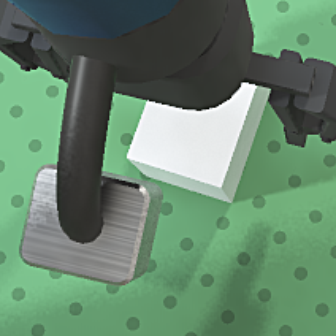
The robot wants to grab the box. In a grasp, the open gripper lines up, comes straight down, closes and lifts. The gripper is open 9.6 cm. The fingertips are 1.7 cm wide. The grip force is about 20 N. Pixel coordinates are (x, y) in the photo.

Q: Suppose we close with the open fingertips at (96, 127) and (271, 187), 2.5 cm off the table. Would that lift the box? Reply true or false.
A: true
